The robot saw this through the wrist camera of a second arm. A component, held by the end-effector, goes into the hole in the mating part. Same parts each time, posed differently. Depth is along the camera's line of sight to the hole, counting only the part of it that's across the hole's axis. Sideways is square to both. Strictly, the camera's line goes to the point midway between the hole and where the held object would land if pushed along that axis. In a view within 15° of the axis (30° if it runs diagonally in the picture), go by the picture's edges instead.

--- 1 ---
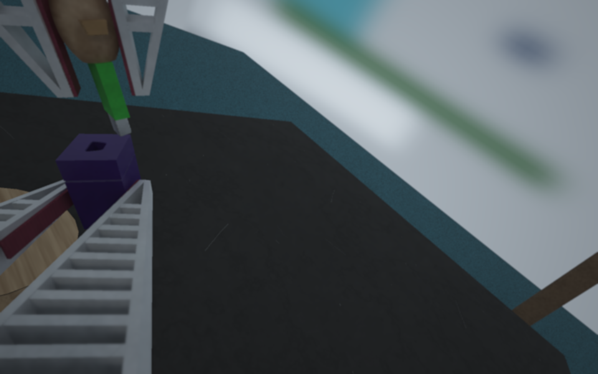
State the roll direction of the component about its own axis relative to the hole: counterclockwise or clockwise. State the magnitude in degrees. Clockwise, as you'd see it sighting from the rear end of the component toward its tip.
Counterclockwise, 30 deg
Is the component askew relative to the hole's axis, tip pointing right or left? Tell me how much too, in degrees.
Right, 4 deg
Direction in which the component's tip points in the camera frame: [-0.04, 0.81, 0.58]

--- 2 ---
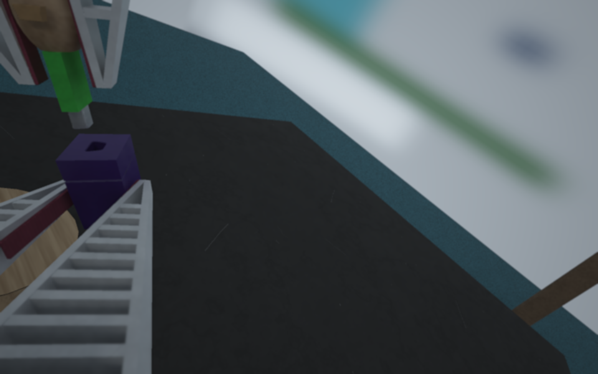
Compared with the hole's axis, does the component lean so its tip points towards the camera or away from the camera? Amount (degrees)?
Towards, 2 deg
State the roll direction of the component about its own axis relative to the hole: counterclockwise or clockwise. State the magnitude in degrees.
0 deg
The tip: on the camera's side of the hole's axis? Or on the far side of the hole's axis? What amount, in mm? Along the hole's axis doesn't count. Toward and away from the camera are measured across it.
0 mm
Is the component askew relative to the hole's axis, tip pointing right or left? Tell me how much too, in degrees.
Left, 1 deg
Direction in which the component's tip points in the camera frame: [-0.11, 0.84, 0.53]

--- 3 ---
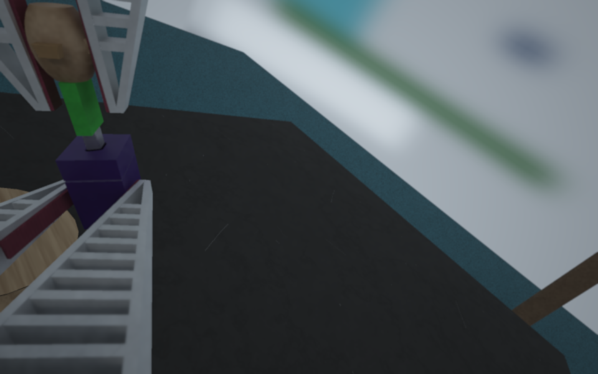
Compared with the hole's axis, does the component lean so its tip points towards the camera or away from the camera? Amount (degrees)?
0 deg
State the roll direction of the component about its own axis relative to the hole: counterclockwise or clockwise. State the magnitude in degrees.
0 deg
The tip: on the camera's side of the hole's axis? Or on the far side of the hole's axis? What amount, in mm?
0 mm
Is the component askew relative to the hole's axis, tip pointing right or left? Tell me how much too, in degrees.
0 deg
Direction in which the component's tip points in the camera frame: [-0.12, 0.82, 0.56]

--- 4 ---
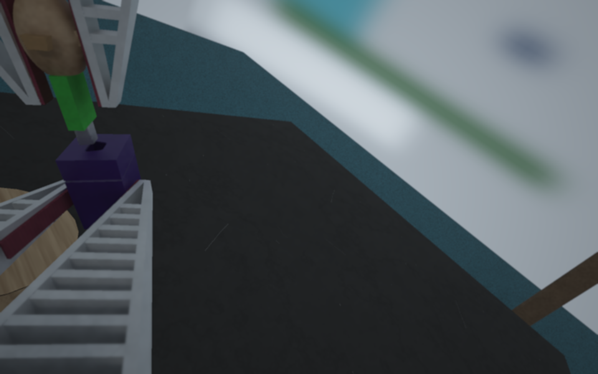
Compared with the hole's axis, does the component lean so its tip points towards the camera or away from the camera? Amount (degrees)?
0 deg
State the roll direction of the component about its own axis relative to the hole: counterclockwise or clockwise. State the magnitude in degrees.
0 deg
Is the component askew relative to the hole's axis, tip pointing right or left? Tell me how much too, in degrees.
0 deg
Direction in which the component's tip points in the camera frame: [-0.12, 0.82, 0.57]

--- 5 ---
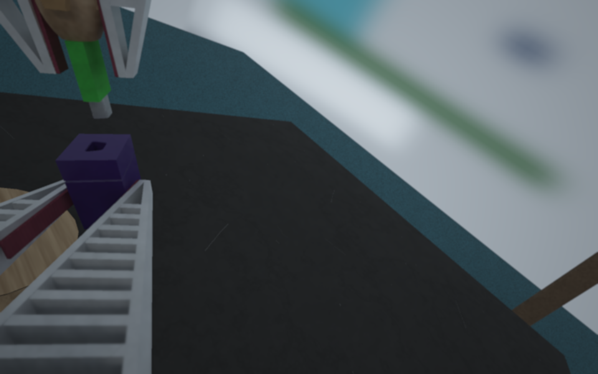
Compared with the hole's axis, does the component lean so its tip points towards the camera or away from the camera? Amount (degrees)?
0 deg
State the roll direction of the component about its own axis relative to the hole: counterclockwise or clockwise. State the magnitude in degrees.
0 deg
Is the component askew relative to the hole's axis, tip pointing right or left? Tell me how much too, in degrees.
0 deg
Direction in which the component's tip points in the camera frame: [-0.12, 0.82, 0.56]

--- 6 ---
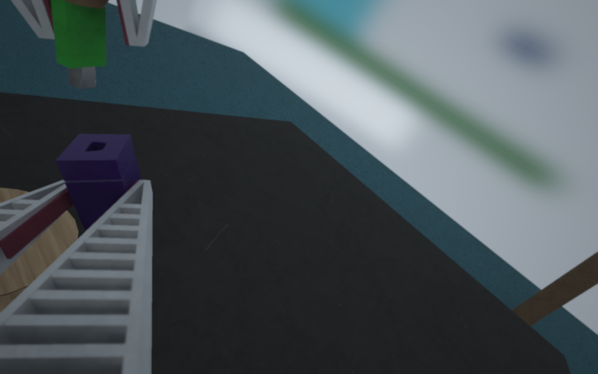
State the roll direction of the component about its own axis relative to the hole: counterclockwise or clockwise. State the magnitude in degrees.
Clockwise, 31 deg
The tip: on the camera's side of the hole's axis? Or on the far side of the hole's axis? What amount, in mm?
Camera's side, 1 mm
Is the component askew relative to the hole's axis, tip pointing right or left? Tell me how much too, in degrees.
Left, 11 deg
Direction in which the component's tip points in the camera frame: [-0.33, 0.80, 0.51]

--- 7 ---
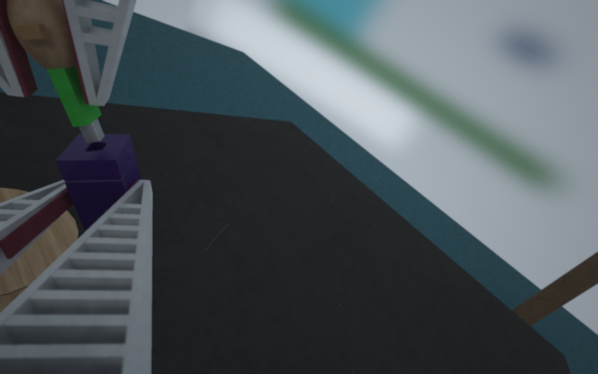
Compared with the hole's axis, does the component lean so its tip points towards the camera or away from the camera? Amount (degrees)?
Towards, 8 deg
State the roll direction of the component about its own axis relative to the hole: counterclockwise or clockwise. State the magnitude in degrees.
0 deg
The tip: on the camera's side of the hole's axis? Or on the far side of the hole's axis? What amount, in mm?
Camera's side, 2 mm
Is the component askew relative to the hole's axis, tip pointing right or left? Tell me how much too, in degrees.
Right, 5 deg
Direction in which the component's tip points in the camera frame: [0.03, 0.86, 0.52]

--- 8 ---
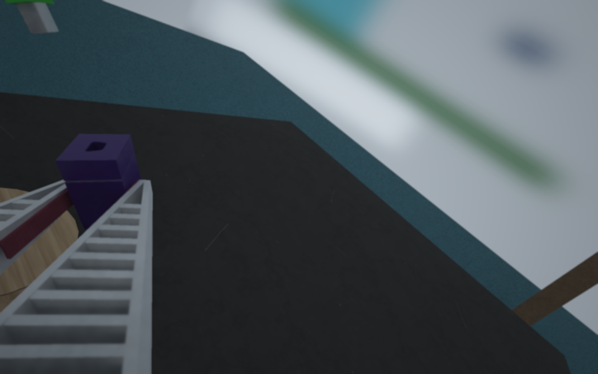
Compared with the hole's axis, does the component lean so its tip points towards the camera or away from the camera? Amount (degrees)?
Towards, 10 deg
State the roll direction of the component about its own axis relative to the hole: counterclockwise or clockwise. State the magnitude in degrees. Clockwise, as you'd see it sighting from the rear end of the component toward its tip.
Clockwise, 3 deg
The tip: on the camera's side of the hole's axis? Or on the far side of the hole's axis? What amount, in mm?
Camera's side, 3 mm
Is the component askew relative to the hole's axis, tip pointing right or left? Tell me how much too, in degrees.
Right, 8 deg
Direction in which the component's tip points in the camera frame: [0.10, 0.85, 0.52]
